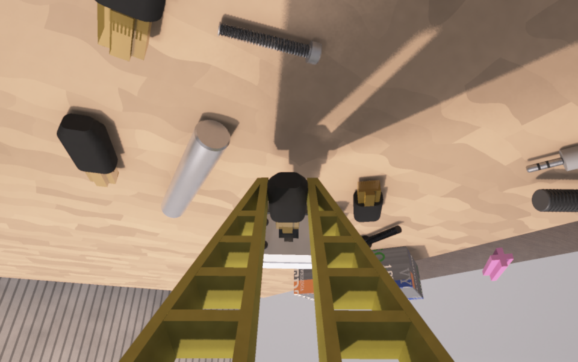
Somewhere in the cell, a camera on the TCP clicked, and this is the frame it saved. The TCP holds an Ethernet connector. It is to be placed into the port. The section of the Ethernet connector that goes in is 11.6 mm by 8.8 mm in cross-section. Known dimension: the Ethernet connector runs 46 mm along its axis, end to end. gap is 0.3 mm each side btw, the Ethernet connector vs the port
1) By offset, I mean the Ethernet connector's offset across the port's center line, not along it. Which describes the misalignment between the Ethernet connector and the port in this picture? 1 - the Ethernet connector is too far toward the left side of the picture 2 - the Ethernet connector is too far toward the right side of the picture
1
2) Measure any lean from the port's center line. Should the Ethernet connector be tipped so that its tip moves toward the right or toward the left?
Its tip should move toward the left.
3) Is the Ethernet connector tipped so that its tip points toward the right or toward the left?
Its tip points toward the right.
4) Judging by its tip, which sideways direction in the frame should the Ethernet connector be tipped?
Left
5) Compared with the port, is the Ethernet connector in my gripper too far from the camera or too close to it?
It's too close to the camera.
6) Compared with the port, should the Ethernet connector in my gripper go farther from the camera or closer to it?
It should go farther from the camera.
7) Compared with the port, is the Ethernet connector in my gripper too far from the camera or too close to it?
It's too close to the camera.
